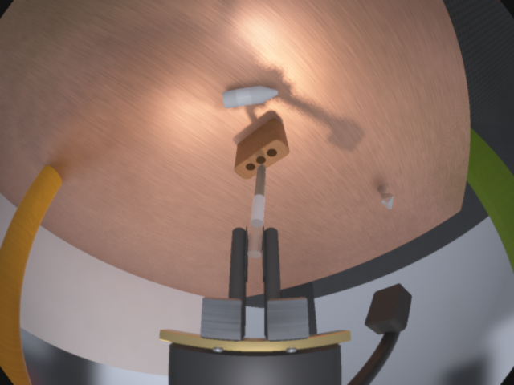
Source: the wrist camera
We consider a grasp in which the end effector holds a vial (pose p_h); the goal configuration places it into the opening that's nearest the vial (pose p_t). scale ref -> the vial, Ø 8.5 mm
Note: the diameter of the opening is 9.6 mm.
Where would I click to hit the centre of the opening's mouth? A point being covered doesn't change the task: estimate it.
(260, 160)
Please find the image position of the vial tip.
(262, 164)
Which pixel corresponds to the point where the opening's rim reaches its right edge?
(265, 160)
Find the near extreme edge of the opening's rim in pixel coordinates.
(260, 156)
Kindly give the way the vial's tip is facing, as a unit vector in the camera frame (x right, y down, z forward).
[0.07, -0.65, 0.76]
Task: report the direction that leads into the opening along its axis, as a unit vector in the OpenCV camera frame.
[0.00, -0.74, 0.67]
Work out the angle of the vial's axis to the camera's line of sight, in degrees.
32.2°
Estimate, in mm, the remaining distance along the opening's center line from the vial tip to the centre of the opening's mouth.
8.1 mm
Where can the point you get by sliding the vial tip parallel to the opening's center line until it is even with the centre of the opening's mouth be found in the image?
(261, 158)
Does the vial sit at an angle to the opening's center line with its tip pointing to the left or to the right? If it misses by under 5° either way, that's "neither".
neither
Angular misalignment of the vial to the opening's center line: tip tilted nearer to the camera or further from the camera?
Further
